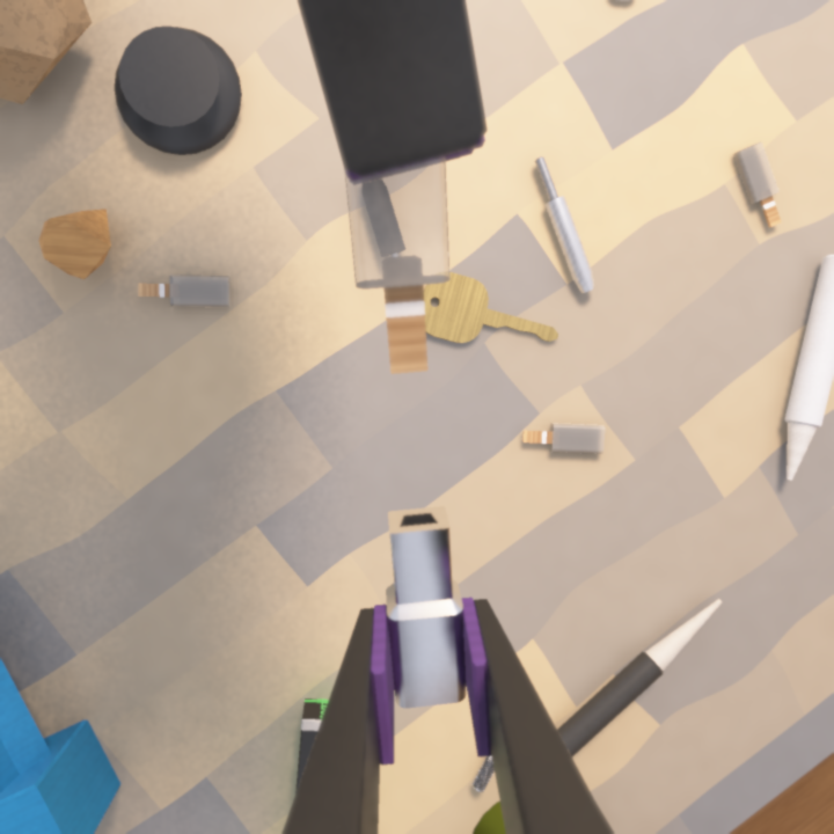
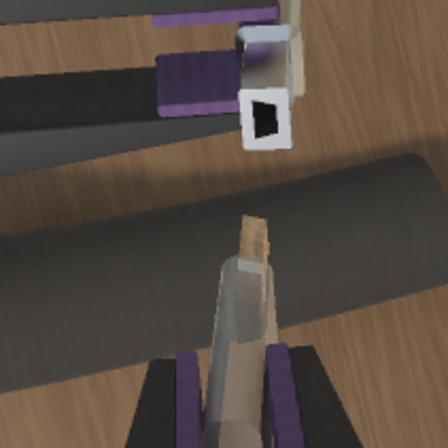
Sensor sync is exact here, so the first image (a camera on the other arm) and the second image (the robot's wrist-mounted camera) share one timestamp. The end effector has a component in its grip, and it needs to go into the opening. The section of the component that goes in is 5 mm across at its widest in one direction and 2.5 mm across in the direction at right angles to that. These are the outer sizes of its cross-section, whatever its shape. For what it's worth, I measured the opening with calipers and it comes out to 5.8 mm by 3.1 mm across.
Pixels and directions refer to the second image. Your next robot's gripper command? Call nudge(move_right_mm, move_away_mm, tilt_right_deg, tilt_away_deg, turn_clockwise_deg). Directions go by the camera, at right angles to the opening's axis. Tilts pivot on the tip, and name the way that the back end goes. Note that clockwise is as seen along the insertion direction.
nudge(0.0, -0.1, 0, 0, 0)
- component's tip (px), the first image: (408, 369)
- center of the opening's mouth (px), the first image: (418, 519)
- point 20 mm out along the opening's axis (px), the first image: (409, 397)
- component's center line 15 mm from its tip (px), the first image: (401, 259)
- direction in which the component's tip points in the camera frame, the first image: [0.06, 0.91, 0.41]
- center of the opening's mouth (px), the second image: (265, 119)
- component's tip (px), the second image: (256, 233)
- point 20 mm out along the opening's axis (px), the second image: (257, 210)
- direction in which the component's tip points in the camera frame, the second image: [0.08, -0.44, 0.89]
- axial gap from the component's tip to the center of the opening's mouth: 24 mm
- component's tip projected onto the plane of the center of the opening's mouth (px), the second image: (265, 120)
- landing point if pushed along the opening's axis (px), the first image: (419, 519)
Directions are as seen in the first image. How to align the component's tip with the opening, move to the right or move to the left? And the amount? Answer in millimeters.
0 mm
